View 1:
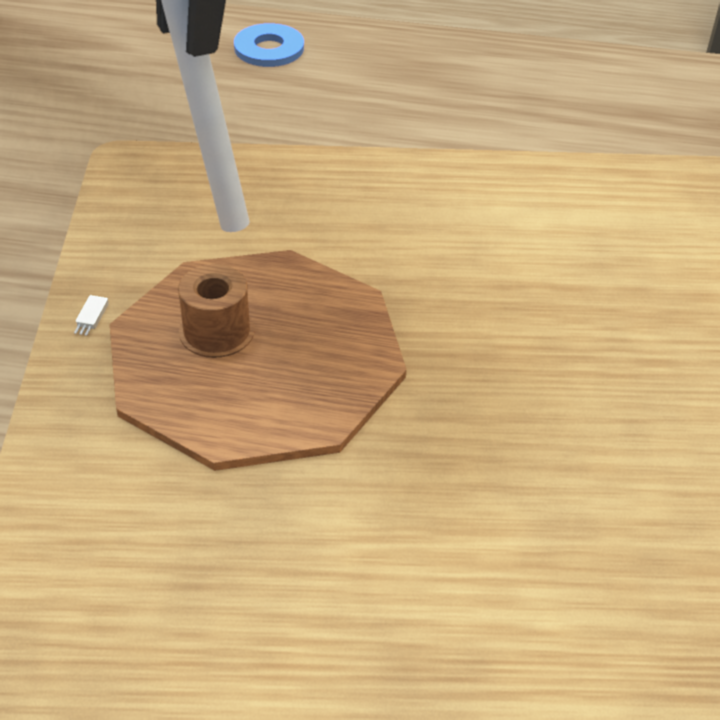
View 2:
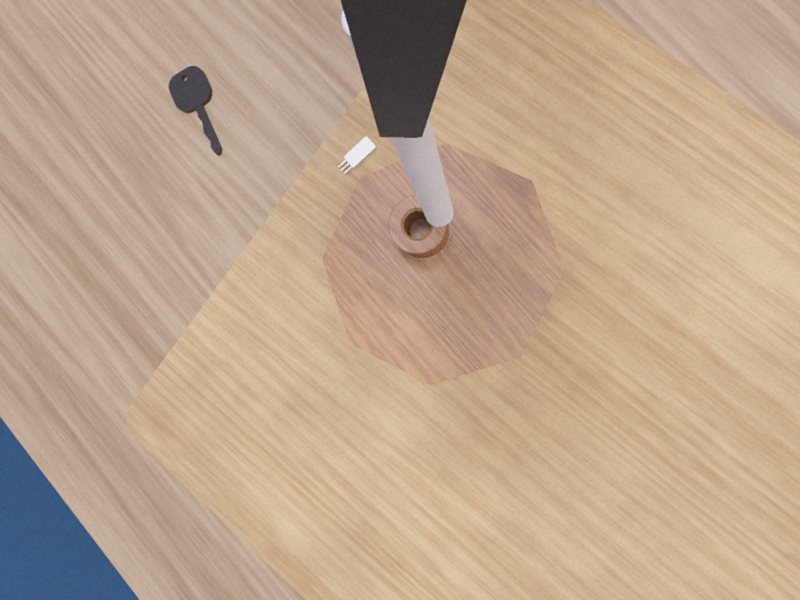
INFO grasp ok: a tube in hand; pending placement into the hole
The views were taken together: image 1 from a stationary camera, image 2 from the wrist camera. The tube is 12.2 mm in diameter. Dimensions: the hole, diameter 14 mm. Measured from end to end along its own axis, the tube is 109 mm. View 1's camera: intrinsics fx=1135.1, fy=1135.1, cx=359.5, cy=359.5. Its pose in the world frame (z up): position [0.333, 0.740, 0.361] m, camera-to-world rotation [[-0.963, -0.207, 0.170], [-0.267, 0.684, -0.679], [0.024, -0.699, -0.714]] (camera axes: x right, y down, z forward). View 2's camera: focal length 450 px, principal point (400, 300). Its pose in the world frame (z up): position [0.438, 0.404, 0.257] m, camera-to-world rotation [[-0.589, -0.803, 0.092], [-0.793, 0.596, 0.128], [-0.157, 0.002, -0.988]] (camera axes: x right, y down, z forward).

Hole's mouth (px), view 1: (212, 286)
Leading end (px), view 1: (235, 224)
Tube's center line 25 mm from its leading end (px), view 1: (221, 171)
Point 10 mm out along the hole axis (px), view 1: (211, 268)
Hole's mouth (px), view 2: (417, 224)
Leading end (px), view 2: (439, 213)
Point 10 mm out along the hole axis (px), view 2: (414, 220)
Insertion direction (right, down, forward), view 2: [0.16, 0.00, 0.99]
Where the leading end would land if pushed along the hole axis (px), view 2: (443, 223)
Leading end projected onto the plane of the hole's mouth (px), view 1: (238, 274)
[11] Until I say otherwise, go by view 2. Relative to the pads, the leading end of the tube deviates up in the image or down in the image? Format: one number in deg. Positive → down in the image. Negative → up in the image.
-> 11.1
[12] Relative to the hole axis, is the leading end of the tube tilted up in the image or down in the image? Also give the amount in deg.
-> 11.1° down
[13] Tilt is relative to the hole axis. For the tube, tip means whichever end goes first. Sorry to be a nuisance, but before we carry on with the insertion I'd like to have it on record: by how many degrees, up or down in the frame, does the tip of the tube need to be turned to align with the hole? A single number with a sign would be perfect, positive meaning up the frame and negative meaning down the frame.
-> +11.1°
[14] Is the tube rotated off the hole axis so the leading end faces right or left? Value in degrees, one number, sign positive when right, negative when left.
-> 3.5
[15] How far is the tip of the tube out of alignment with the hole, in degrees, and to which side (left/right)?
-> 3.5 degrees, right
